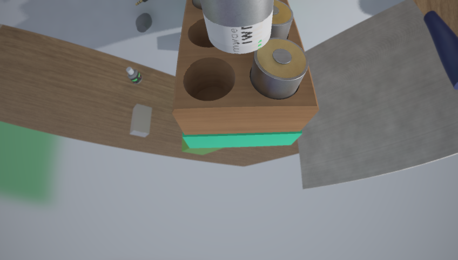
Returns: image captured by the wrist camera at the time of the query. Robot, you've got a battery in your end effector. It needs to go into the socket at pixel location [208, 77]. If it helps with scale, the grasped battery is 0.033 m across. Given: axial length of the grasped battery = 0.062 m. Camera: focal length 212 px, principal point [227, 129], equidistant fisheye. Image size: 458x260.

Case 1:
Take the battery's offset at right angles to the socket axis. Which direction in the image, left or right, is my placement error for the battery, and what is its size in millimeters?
Right, 18.8 mm
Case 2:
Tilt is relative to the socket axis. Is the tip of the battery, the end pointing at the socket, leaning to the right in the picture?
Yes
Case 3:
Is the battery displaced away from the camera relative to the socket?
Yes
